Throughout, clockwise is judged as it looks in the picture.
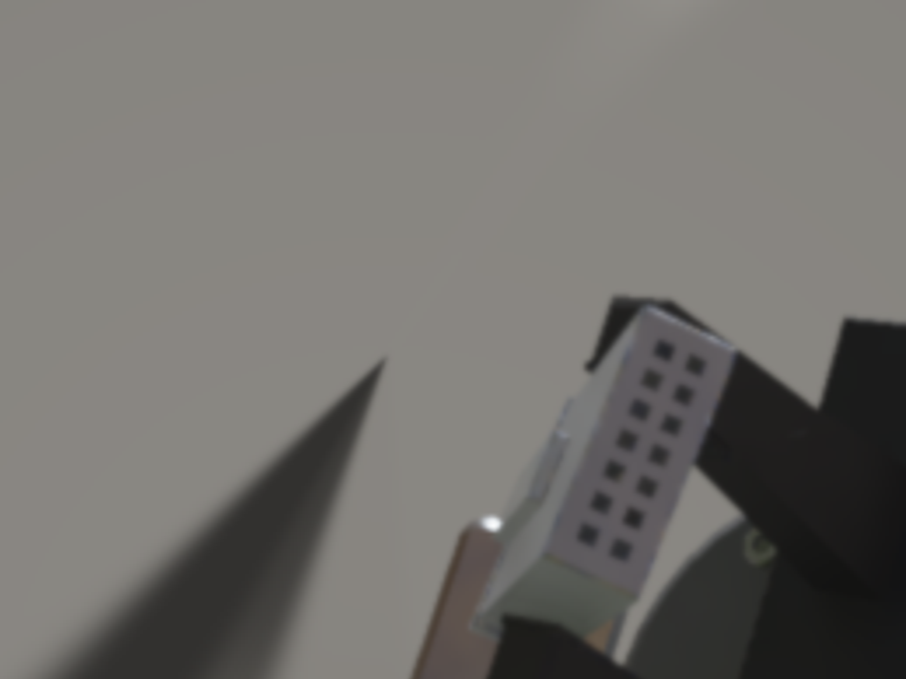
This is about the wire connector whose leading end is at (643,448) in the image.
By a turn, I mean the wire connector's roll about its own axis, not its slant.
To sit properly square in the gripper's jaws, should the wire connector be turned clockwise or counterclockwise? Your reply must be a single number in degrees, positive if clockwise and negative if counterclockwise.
-5
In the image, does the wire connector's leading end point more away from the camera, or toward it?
toward
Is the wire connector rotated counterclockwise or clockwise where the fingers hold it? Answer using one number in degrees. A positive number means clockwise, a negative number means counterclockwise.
5
